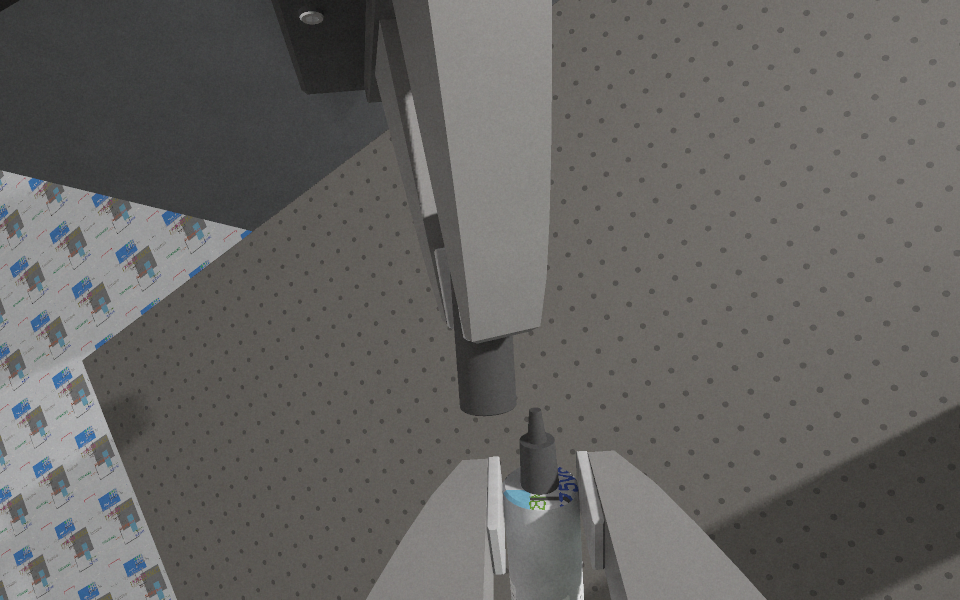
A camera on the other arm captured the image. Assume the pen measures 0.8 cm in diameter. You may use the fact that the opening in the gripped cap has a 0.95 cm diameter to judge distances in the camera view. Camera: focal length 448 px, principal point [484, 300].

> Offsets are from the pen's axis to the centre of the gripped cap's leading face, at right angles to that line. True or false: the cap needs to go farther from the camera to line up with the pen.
False
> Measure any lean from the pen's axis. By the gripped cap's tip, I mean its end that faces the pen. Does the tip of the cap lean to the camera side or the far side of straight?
It leans to the camera side, by 5.0°.
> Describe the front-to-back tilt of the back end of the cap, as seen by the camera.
Leaning away from the camera
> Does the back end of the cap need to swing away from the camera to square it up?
No
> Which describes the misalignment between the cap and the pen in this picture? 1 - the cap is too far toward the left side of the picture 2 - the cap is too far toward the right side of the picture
1
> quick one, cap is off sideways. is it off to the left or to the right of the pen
to the left
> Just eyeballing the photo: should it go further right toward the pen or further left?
It should go further right.
